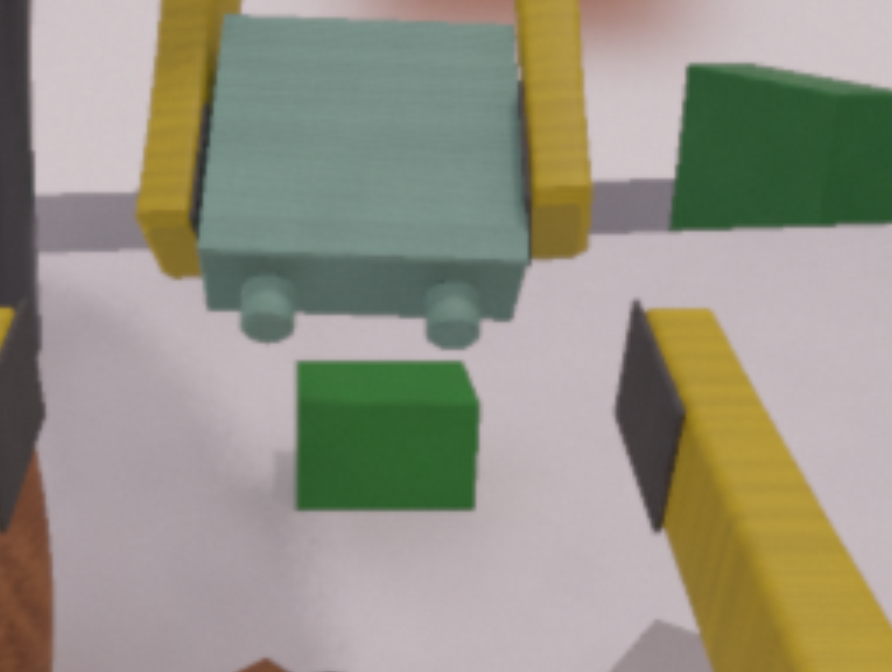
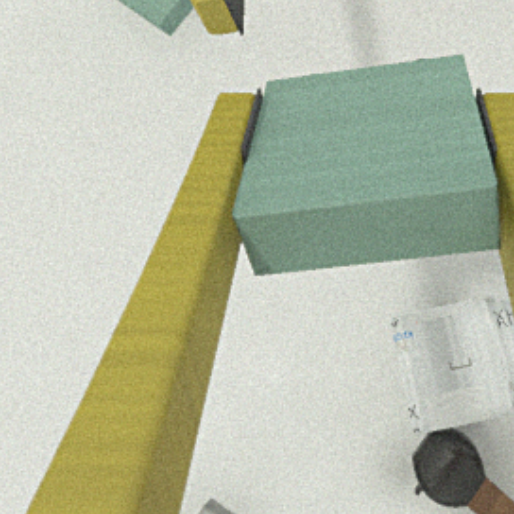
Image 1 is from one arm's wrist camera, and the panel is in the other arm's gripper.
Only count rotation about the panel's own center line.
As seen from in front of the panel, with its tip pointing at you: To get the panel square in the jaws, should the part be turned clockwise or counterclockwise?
counterclockwise

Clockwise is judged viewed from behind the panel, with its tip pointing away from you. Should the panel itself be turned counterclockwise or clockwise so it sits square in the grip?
clockwise

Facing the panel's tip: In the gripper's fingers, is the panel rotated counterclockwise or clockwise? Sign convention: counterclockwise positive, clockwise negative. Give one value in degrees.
-9.0

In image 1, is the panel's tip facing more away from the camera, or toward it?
toward

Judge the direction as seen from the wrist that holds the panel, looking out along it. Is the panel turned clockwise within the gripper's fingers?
no
